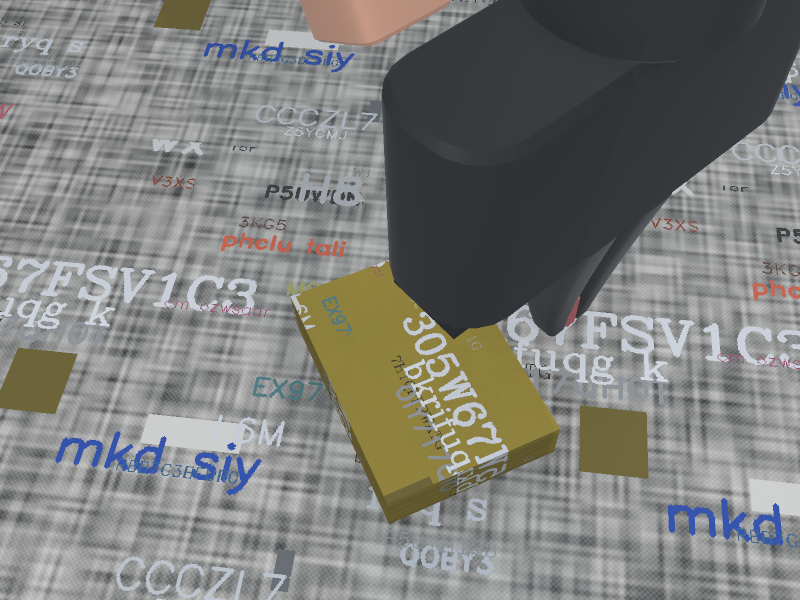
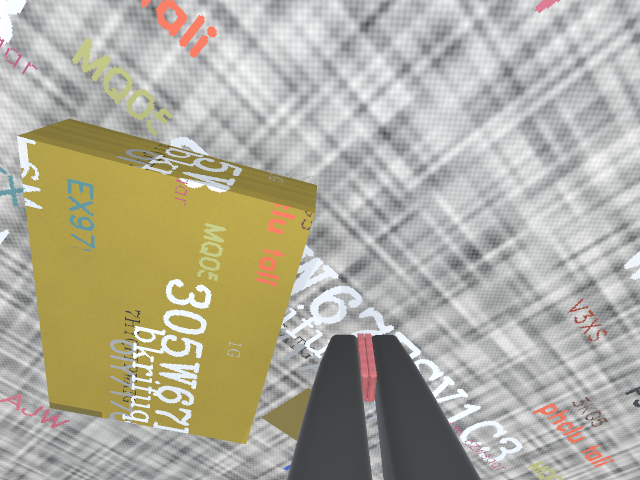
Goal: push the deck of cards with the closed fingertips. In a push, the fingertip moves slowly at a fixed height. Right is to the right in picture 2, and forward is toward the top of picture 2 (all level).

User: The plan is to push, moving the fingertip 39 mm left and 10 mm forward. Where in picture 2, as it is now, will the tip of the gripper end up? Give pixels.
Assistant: (222, 316)

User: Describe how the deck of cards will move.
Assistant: It slides along with almost no turn.

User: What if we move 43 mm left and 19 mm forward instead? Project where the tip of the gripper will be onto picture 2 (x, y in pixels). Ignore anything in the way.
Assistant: (203, 288)

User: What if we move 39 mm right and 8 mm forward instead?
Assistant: (506, 326)
